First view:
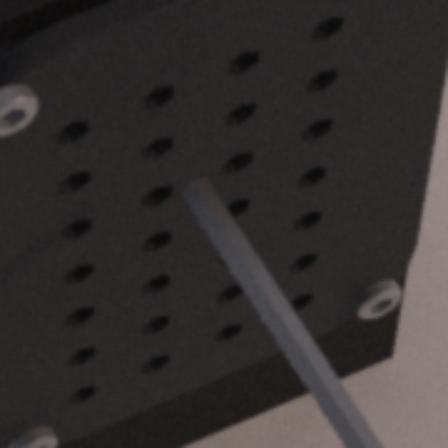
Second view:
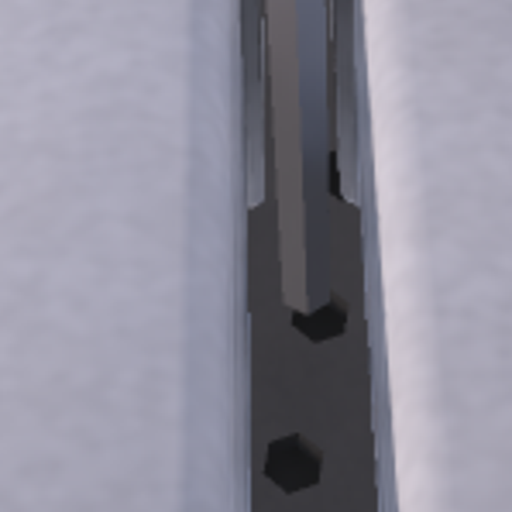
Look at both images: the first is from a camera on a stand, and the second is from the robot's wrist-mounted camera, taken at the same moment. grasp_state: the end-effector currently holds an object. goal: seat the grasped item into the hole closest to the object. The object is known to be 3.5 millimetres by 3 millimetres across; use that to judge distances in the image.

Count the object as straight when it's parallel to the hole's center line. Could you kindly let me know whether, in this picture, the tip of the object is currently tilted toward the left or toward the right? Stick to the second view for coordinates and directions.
The tip is tilted toward the right.
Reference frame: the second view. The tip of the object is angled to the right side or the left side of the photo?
It is angled to the right side.
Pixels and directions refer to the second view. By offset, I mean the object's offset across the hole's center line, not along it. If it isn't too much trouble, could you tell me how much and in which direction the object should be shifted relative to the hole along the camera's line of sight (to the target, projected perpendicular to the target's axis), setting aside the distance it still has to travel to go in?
0.9 mm away from the camera
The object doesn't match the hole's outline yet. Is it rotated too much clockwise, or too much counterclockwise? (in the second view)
It's rotated too much counterclockwise.
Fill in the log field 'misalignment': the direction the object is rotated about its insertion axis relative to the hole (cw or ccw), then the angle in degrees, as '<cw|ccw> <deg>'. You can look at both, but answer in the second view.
ccw 12
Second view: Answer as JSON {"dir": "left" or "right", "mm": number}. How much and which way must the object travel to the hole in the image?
{"dir": "right", "mm": 1.1}
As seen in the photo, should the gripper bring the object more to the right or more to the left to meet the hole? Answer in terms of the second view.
It should bring it more to the right.
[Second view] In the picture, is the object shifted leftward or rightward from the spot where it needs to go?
It's shifted leftward.
